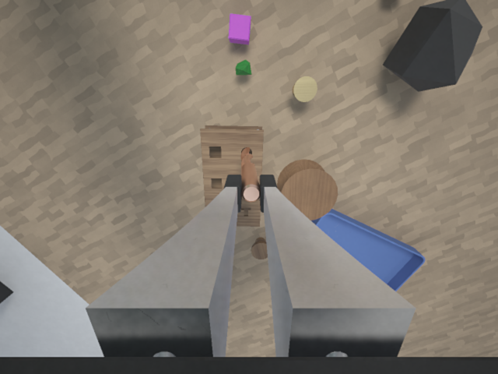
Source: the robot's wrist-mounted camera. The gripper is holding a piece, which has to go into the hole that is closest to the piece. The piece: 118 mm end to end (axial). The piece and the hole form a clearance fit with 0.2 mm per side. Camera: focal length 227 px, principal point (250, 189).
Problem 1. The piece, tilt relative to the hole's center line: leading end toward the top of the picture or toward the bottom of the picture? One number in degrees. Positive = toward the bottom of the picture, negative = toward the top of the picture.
0
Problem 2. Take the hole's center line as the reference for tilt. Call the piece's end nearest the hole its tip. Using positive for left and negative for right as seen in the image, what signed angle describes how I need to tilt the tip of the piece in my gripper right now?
-3°
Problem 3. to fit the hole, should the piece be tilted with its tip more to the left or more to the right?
right
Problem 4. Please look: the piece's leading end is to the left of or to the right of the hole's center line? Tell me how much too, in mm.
Left, 0.2 mm
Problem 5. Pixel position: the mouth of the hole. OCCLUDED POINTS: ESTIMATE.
(246, 152)
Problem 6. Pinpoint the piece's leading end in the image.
(246, 152)
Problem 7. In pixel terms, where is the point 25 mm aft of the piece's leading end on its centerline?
(247, 157)
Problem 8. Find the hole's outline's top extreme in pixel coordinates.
(246, 147)
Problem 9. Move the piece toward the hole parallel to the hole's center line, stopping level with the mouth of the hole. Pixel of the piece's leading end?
(246, 150)
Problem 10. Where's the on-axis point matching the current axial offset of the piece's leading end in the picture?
(246, 154)
